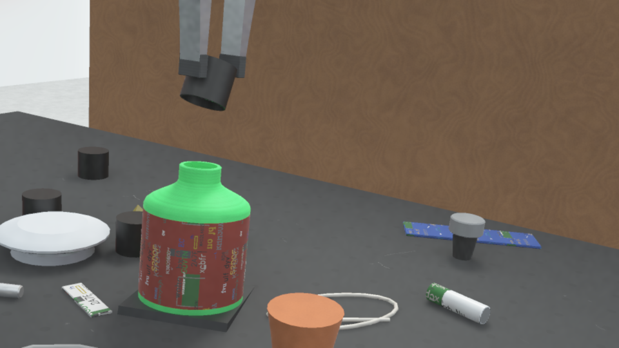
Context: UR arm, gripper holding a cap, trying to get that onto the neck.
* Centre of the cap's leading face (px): (202, 102)
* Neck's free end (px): (200, 165)
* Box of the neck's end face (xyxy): [180, 161, 220, 169]
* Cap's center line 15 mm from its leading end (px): (208, 82)
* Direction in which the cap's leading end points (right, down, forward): [-0.27, 0.95, -0.14]
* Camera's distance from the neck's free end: 52.4 cm
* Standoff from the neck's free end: 44.6 mm
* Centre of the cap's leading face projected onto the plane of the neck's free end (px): (197, 165)
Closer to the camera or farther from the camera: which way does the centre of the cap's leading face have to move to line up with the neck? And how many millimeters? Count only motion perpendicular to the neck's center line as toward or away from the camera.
Unclear from this view: probably between 9.0 mm closer and 7.0 mm farther. A closer look or another angle would help.
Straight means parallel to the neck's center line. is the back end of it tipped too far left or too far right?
right
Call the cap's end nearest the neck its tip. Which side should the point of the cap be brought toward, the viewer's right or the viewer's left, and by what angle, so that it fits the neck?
The viewer's right, 13°
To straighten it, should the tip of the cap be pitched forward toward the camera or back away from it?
The tip should be pitched back away from the camera.
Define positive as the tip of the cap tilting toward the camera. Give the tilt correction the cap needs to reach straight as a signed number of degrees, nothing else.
-18
